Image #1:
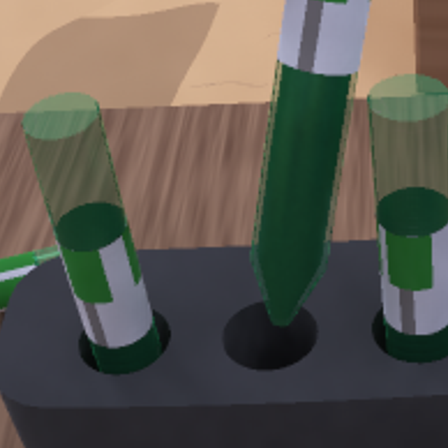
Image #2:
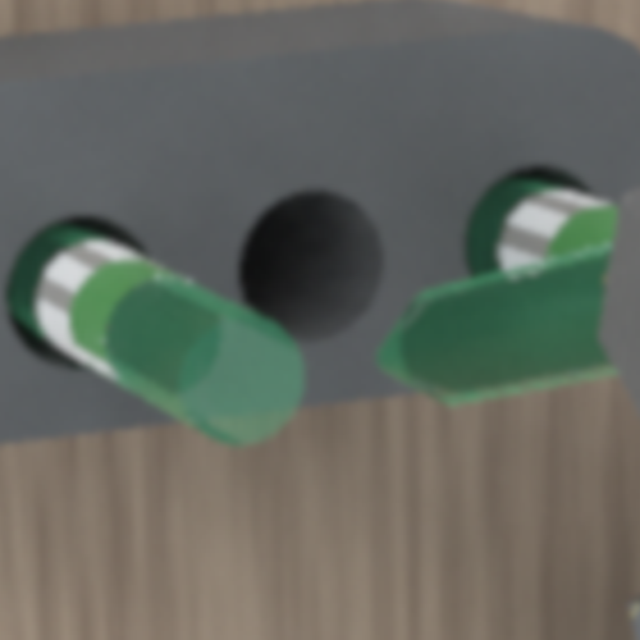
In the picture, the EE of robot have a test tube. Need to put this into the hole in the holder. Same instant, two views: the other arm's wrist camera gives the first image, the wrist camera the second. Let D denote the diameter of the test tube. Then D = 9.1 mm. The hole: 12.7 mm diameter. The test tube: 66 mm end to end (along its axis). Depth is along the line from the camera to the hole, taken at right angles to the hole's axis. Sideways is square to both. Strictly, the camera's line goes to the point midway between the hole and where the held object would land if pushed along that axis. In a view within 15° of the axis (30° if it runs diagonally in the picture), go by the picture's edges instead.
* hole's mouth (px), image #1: [269, 334]
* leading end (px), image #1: [280, 322]
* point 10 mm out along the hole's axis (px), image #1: [259, 279]
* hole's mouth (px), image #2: [311, 266]
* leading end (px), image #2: [388, 358]
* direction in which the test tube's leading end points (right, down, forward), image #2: [-0.38, 0.14, 0.92]
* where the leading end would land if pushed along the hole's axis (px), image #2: [345, 338]
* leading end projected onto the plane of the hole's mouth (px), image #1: [289, 369]

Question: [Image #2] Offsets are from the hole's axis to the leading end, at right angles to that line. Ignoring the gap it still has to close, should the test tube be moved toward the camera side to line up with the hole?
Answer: Yes

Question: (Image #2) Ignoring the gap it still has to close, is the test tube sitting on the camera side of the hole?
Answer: No

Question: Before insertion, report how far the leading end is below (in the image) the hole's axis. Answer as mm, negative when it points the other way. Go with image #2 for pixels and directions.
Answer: 4.2

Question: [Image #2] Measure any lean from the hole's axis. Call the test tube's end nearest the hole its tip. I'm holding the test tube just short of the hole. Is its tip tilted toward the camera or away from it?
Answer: Toward the camera.

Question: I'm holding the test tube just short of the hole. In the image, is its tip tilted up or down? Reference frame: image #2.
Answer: Down

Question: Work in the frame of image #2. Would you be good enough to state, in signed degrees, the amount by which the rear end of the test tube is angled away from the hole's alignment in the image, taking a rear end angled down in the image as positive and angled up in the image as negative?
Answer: -21°
